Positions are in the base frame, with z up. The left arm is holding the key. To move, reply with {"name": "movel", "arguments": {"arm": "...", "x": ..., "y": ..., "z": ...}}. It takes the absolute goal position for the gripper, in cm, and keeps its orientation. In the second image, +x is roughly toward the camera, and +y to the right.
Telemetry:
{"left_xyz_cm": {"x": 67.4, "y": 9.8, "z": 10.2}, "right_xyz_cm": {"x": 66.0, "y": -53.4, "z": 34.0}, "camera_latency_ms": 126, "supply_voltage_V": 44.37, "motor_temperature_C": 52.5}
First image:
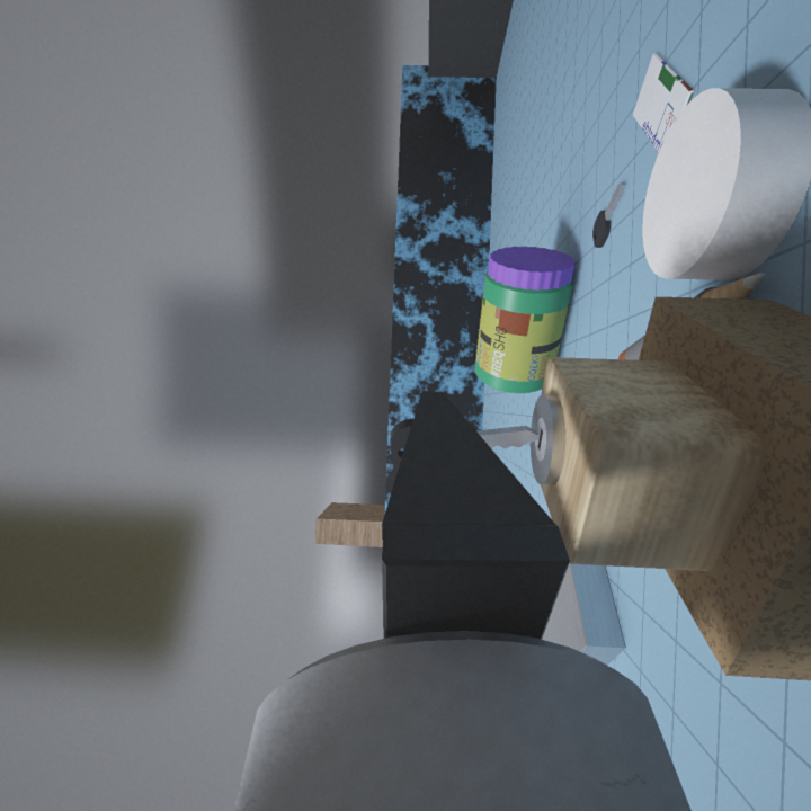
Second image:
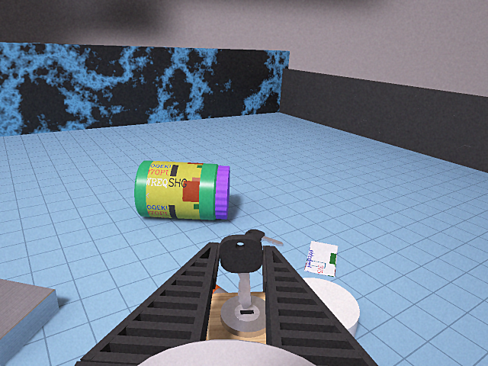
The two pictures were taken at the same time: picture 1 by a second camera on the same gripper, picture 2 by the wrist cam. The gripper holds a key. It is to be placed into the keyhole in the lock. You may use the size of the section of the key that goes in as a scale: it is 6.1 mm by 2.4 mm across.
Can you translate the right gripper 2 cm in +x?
{"name": "movel", "arguments": {"arm": "right", "x": 68.0, "y": -53.4, "z": 34.0}}
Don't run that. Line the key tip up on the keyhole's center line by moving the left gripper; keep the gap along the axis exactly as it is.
{"name": "movel", "arguments": {"arm": "left", "x": 67.7, "y": 9.9, "z": 10.2}}
